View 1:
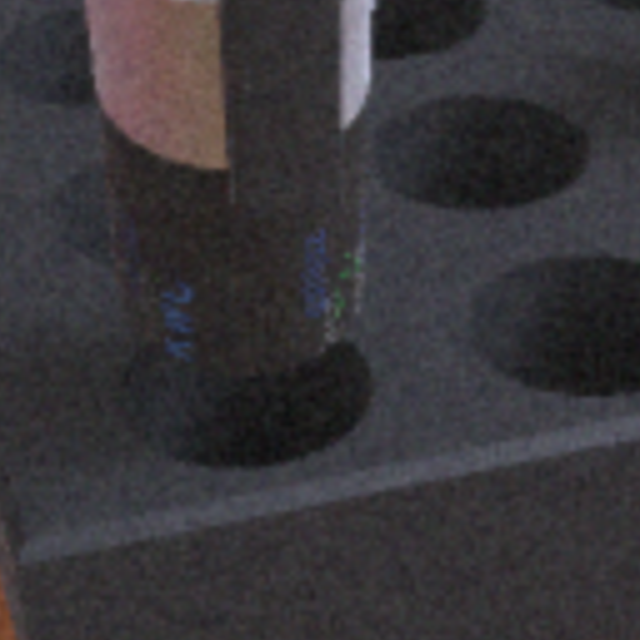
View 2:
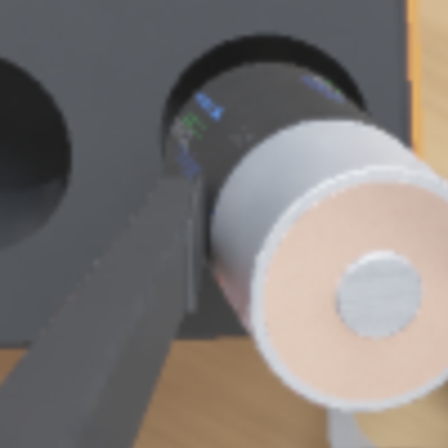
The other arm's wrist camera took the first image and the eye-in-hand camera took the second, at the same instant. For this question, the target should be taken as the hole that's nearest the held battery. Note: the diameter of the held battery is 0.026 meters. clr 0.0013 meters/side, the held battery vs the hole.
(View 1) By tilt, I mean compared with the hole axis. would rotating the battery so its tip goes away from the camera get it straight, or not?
no

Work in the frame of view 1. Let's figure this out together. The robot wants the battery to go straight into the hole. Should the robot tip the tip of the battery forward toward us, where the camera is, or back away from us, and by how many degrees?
Forward toward us, 15 degrees.
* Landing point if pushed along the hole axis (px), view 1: (249, 389)
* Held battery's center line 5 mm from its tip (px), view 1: (239, 253)
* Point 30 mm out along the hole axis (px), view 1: (224, 149)
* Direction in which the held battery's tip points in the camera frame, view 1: [-0.06, 0.54, 0.84]
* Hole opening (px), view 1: (245, 389)
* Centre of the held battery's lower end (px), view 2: (263, 161)
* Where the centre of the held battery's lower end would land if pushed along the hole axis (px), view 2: (266, 134)
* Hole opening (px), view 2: (265, 138)
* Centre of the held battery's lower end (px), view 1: (240, 285)

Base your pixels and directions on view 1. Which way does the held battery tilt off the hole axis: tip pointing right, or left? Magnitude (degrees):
Left, 2°
